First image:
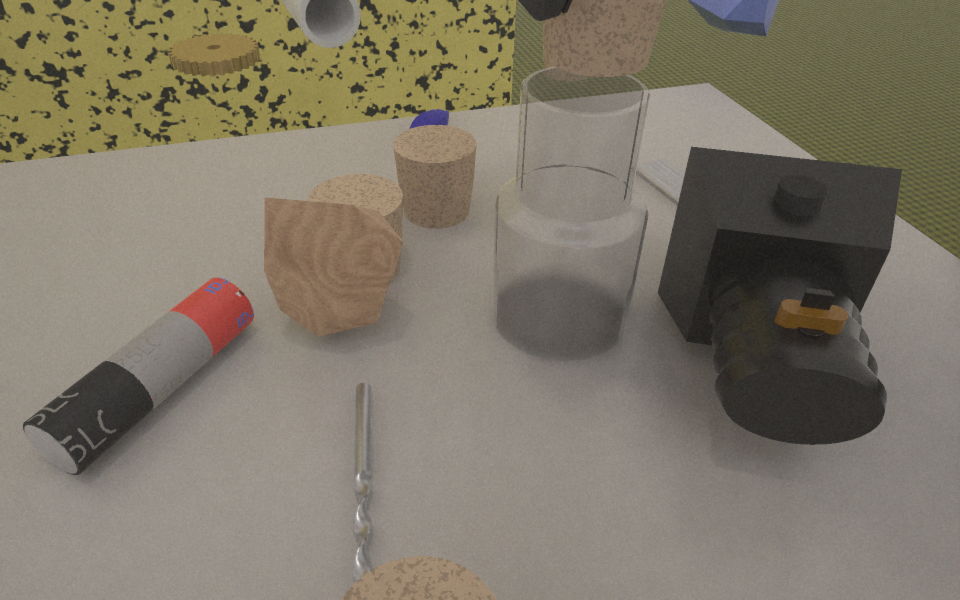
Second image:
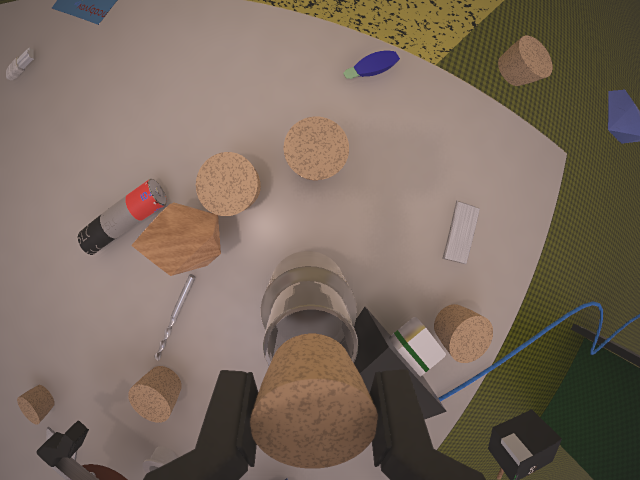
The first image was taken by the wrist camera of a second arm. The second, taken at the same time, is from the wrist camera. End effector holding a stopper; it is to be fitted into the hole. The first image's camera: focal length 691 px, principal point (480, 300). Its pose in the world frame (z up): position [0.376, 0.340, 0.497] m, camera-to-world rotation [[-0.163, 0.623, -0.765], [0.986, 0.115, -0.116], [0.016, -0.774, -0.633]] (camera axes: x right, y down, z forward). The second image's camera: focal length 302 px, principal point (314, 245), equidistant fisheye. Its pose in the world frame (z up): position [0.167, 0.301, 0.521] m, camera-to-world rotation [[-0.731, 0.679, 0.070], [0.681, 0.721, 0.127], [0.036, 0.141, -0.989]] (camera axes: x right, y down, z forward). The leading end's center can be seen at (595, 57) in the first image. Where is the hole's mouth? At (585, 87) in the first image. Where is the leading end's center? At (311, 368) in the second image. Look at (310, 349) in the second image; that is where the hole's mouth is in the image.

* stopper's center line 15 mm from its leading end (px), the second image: (312, 395)
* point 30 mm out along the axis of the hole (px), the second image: (313, 401)
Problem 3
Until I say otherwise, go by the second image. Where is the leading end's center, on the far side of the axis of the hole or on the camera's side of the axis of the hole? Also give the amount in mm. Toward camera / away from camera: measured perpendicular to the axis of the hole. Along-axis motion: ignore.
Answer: 3 mm to the far side
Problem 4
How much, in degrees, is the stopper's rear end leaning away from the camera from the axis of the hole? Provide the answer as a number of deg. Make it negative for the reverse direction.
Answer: 0
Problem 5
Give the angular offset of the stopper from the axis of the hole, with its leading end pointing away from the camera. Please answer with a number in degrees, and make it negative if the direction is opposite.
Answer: 0
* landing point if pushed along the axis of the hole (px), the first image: (591, 91)
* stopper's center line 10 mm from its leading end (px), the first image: (600, 15)
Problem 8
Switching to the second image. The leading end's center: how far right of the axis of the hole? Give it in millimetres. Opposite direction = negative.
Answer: 0
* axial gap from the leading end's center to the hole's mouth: 9 mm
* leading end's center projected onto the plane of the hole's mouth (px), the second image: (310, 355)
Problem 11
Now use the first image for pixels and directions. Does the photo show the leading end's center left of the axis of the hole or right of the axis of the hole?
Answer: right
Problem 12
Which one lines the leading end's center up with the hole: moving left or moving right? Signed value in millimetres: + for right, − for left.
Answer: -2
